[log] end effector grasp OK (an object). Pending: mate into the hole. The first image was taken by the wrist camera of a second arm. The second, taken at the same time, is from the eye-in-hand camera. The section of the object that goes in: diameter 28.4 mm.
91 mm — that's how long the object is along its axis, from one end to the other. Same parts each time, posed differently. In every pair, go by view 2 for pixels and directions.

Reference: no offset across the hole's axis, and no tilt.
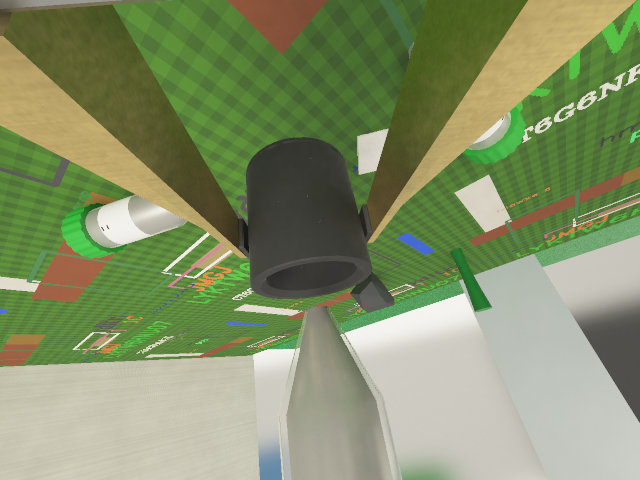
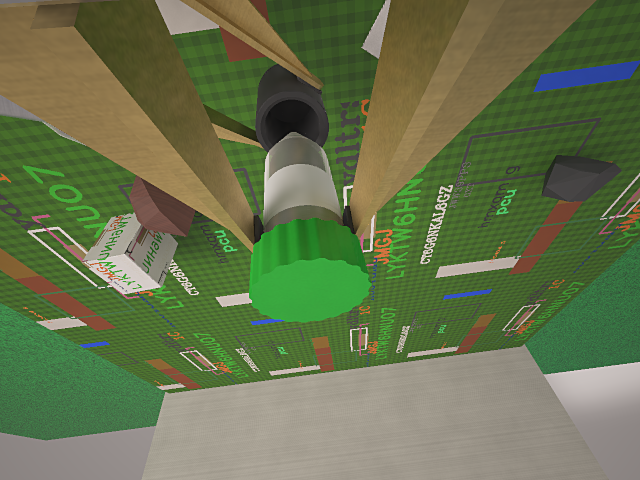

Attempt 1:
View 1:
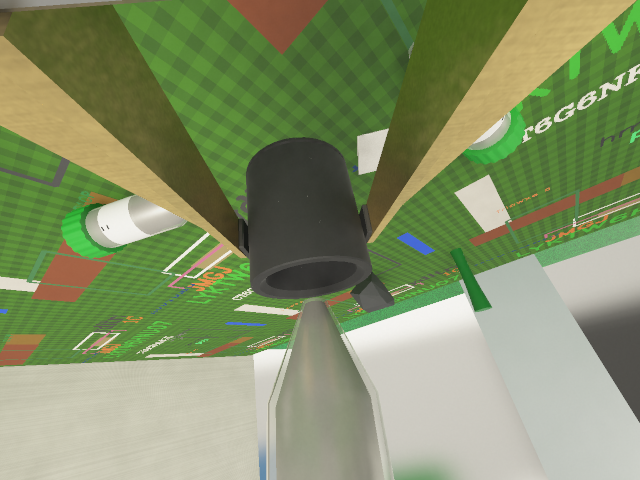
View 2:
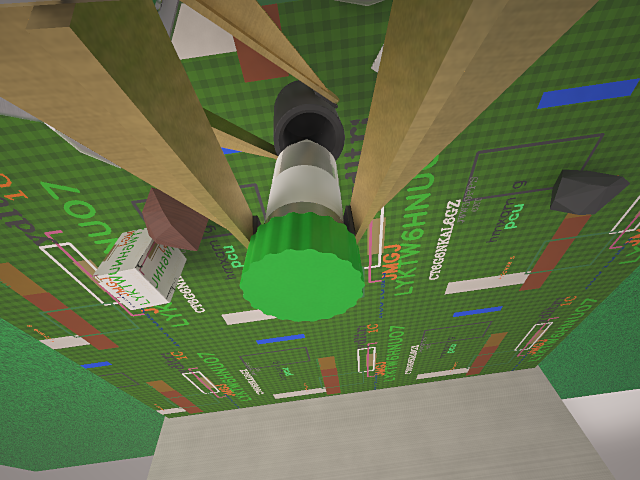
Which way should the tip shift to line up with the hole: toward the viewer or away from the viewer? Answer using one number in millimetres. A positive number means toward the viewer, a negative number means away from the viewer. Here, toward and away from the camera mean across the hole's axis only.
-1.3

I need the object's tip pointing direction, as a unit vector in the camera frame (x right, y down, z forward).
[-0.02, -0.70, 0.71]

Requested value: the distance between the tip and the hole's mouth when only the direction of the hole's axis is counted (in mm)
6.9 mm
